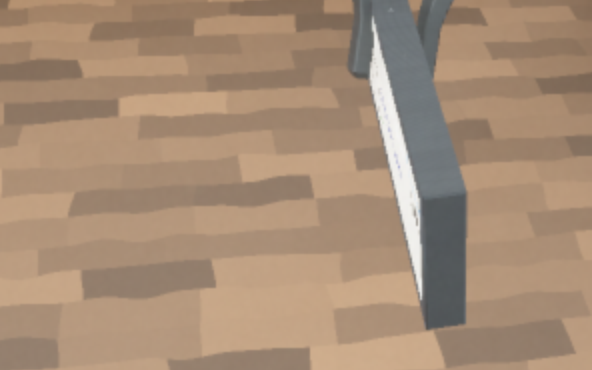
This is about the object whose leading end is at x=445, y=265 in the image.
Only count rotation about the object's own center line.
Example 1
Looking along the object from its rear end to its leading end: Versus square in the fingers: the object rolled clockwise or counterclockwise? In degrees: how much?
16.5 deg clockwise

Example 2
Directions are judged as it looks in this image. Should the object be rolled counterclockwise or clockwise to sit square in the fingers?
Clockwise

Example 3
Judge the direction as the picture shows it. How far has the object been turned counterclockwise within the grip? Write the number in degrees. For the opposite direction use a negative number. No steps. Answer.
16.5

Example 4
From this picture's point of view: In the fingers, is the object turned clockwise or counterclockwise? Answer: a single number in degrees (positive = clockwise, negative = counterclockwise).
-16.5
